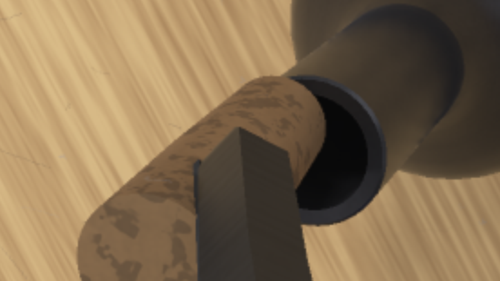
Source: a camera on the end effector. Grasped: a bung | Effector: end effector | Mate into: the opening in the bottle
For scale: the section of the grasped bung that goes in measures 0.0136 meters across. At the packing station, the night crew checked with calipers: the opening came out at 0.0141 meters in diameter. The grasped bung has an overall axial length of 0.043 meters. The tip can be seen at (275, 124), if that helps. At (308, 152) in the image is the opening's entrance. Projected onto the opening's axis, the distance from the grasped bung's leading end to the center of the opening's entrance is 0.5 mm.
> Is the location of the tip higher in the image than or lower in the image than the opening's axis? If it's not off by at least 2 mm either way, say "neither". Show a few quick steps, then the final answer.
Tip at (275, 124), opening at (308, 152)
Gap along the axis ≈ 0.5 mm
Pushed straight in, it lands at (277, 123)
Its miss has a component of 25.3 px up in the image
Scale that way ≈ 8.25 px/mm
Offset = 25.3 / 8.25 = 3.1 mm
Answer: higher
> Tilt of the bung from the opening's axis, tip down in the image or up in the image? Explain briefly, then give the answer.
Tip at (275, 124)
30 mm back along its center line: (193, 218)
If it were straight, that would be at (180, 203)
The difference has a component of 12.9 px down in the image
At about 9.53 px/mm, that's 12.9 / 9.53 = 1.4 mm
Its tail end leans asin(1.4 / 30) = 3° that way, so its tip points up in the image
Answer: up
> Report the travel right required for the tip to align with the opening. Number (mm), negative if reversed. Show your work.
Tip at (275, 124), opening at (308, 152)
Gap along the axis ≈ 0.5 mm
Pushed straight in, it lands at (277, 123)
Its miss has a component of 32.9 px left
Scale that way ≈ 8.3 px/mm
Offset = 32.9 / 8.3 = 4.0 mm
Answer: 4.0
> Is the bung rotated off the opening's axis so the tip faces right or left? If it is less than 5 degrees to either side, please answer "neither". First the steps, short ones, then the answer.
Tip at (275, 124)
30 mm back along its center line: (193, 218)
If it were straight, that would be at (180, 203)
The difference has a component of 12.5 px right
At about 9.52 px/mm, that's 12.5 / 9.52 = 1.3 mm
Its tail end leans asin(1.3 / 30) = 2° that way, so its tip points left
Answer: neither
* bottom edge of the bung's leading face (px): (274, 172)
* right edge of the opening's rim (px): (367, 160)
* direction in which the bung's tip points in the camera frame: [0.36, -0.36, 0.86]
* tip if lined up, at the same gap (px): (307, 153)
